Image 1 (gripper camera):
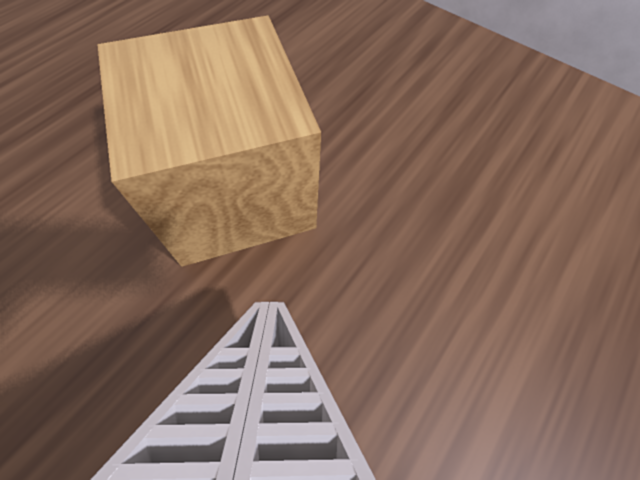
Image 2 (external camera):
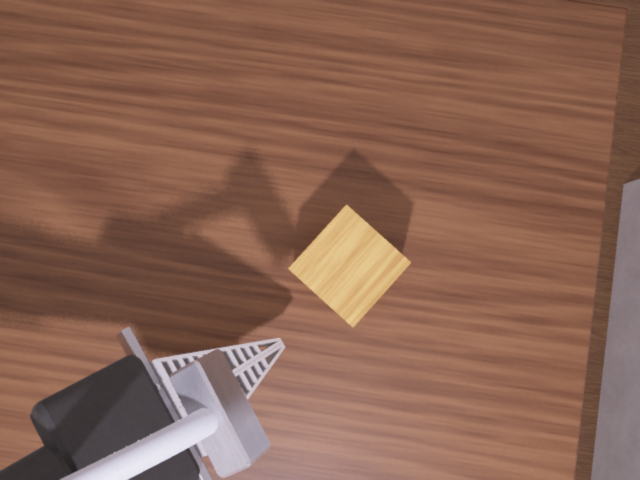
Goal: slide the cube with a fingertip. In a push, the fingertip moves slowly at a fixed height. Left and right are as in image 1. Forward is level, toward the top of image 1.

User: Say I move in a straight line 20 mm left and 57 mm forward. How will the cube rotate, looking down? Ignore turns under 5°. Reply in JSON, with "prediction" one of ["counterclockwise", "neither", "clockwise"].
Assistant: {"prediction": "neither"}
